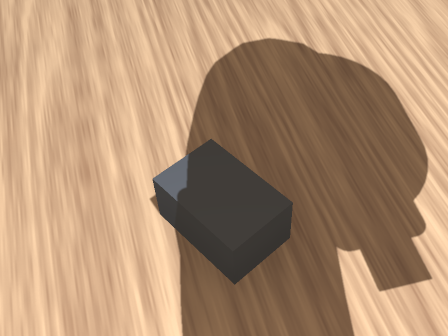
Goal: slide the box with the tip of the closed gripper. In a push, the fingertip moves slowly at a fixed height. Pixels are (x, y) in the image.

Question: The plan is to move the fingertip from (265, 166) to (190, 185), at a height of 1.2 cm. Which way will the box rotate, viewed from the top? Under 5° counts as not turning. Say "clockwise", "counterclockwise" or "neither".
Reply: counterclockwise
